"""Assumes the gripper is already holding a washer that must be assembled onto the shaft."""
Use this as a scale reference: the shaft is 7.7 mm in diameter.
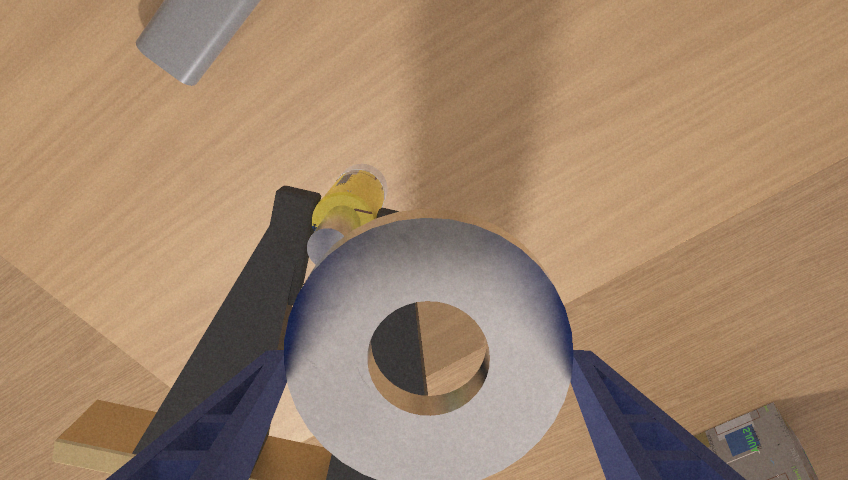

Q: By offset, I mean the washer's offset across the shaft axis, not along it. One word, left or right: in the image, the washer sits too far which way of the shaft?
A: right
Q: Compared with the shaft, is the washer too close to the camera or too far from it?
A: Too far
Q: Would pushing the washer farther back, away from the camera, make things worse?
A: Yes
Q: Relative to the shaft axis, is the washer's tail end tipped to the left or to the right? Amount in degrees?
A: 0 deg
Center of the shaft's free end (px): (327, 248)
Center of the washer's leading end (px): (428, 342)
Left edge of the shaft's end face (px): (307, 243)
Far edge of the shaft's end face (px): (323, 268)
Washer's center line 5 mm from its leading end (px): (428, 354)
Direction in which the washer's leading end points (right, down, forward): [0.00, -0.24, 0.97]
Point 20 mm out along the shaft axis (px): (310, 279)
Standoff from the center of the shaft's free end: 20.7 mm
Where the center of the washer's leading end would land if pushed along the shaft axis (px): (429, 302)
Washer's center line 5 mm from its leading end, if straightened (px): (428, 354)
